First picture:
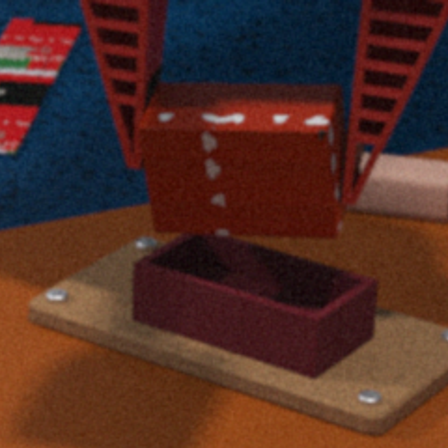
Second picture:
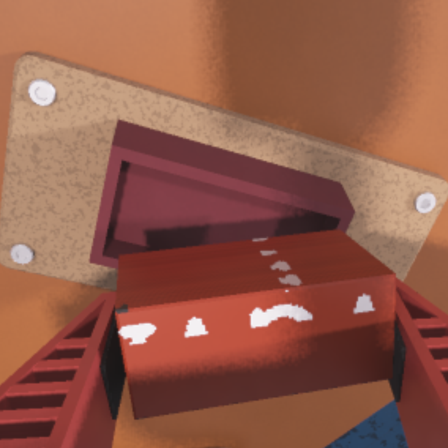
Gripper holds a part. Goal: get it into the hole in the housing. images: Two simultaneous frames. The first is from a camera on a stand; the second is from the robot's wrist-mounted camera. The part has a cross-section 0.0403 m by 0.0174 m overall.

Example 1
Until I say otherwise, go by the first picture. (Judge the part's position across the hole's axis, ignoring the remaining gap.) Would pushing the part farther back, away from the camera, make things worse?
Yes

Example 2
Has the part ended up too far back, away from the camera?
Yes

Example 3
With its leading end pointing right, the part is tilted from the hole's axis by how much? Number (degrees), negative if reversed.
8

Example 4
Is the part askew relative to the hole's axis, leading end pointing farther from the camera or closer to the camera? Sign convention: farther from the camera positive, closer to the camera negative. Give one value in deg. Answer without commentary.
12

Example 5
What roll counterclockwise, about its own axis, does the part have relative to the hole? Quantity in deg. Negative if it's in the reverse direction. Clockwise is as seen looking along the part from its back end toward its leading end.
20

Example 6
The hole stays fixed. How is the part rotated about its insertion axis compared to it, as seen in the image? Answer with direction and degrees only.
counterclockwise 20 degrees

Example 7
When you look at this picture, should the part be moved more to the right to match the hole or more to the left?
right
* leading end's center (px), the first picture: (253, 213)
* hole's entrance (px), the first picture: (254, 271)
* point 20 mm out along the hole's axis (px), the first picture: (258, 187)
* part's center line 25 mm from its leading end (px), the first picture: (241, 117)
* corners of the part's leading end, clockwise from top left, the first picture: (173, 187), (351, 192), (337, 240), (154, 233)
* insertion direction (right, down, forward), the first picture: [0.01, 0.87, 0.49]
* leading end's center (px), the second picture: (236, 286)
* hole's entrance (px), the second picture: (222, 237)
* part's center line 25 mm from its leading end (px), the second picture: (261, 340)
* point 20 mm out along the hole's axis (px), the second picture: (228, 292)
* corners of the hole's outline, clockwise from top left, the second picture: (121, 160), (340, 218), (305, 300), (102, 255)
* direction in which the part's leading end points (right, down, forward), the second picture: [-0.20, -0.39, 0.90]
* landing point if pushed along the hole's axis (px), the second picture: (232, 254)
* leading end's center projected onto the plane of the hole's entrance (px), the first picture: (251, 262)

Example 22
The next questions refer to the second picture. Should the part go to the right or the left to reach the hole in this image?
The left

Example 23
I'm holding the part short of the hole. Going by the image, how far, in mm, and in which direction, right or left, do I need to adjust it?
2 mm, left
